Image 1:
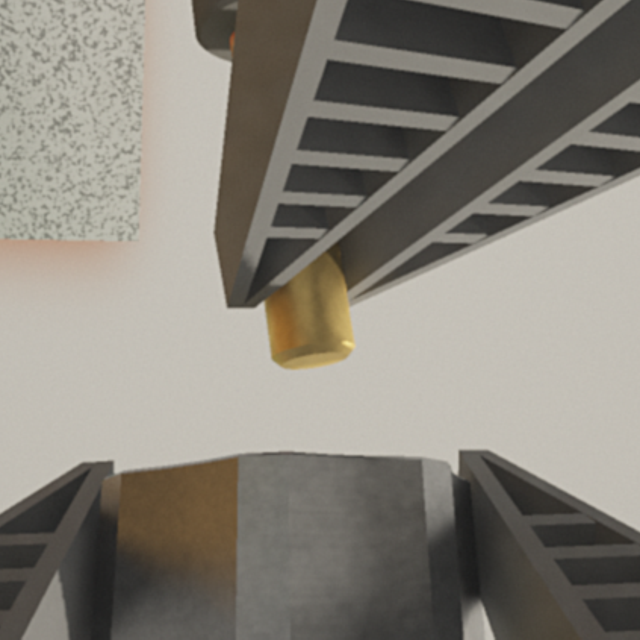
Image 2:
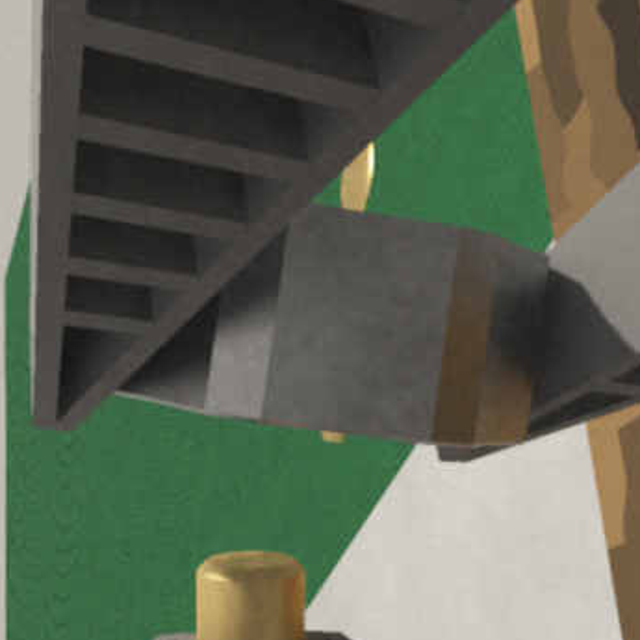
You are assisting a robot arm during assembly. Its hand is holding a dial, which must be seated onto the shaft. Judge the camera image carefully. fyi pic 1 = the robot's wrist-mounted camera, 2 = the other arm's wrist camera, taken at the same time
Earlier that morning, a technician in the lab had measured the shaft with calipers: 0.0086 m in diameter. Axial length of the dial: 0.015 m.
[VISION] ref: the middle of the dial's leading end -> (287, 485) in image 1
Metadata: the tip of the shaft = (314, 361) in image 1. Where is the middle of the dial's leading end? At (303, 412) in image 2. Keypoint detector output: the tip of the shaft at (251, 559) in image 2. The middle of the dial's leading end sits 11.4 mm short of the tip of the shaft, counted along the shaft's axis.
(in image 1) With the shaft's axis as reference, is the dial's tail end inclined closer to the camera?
Yes
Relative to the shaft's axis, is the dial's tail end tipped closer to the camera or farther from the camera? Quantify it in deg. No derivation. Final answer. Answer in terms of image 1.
4 degrees closer
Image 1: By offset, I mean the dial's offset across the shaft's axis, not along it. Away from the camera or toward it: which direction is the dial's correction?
Away from the camera.
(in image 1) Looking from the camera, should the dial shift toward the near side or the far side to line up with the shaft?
Far side
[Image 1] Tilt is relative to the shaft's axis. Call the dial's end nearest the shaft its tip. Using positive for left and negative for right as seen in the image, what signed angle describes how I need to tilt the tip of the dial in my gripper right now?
7°
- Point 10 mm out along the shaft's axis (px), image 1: (329, 463)
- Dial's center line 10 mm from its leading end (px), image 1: (287, 599)
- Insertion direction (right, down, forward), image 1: [-0.16, -0.92, 0.36]
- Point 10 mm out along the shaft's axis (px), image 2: (251, 432)
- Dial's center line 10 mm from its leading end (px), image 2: (320, 289)
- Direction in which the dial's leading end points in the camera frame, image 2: [-0.14, 0.99, -0.05]
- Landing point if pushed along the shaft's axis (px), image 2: (303, 555)
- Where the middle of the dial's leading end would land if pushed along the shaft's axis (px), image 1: (271, 366)
